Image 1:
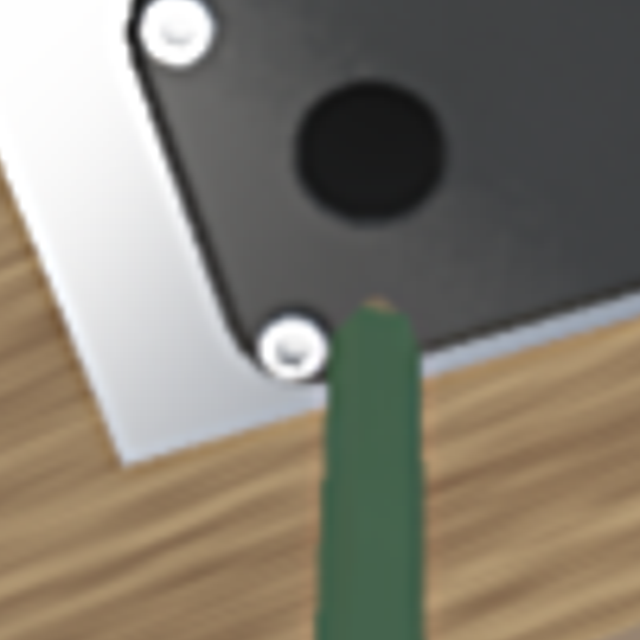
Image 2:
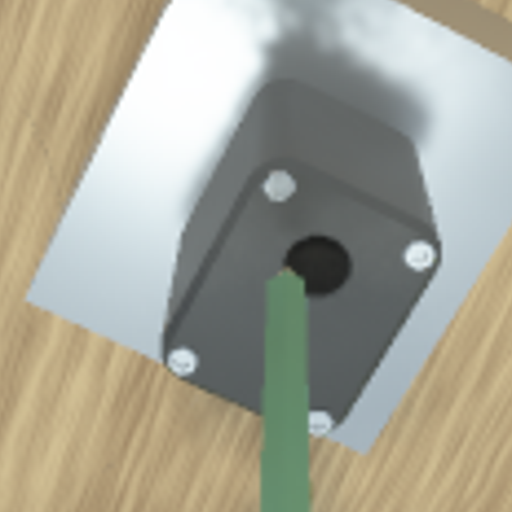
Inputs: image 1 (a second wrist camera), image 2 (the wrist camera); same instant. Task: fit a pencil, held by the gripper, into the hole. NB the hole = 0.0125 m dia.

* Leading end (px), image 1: (376, 299)
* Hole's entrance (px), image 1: (370, 155)
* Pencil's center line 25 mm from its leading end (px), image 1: (374, 429)
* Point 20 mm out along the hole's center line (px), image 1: (369, 242)
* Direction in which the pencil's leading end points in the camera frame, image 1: [0.00, -0.44, 0.90]
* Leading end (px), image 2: (286, 268)
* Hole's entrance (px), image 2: (317, 267)
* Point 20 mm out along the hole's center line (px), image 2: (319, 310)
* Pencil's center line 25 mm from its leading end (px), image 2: (286, 327)
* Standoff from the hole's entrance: 12.9 mm
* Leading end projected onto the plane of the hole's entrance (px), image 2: (286, 242)
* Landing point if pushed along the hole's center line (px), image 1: (376, 241)

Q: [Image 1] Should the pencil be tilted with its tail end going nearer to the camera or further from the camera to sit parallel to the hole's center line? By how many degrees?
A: 0 degrees

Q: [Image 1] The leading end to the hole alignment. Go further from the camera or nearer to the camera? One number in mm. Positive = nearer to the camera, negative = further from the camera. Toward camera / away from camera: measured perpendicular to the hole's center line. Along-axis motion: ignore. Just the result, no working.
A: +7.7

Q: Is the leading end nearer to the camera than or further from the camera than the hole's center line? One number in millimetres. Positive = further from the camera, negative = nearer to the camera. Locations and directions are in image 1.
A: +7.7
